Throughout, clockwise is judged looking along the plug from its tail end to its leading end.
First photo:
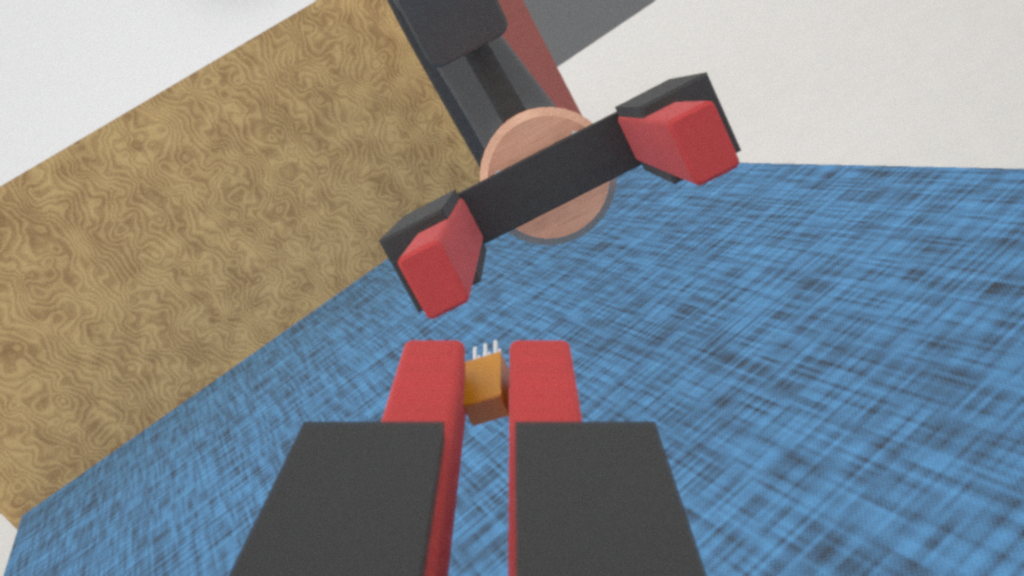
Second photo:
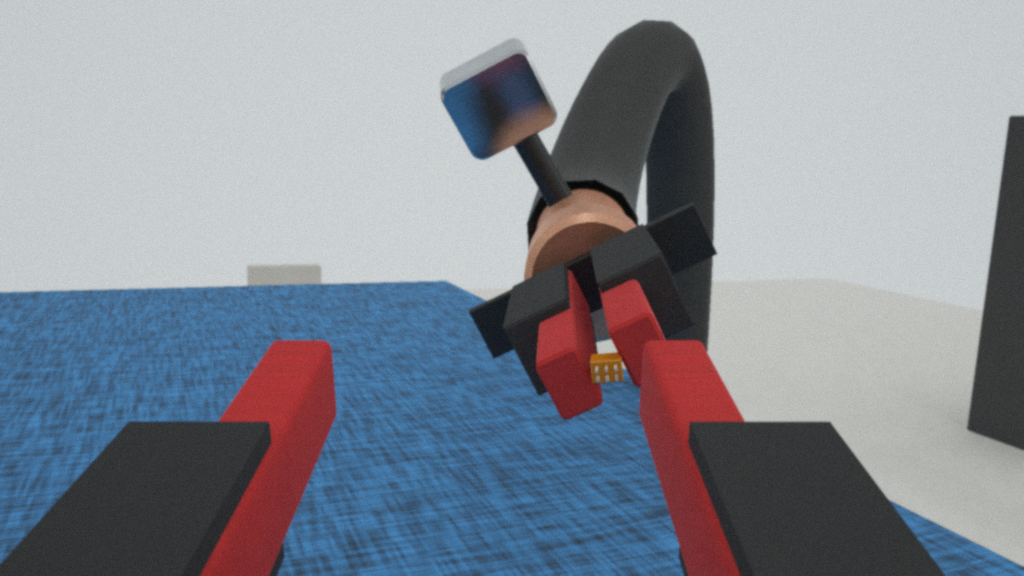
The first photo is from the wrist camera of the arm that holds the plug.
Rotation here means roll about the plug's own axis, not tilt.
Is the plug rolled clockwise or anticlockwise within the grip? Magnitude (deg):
anticlockwise, 20°

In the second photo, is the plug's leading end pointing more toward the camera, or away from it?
toward
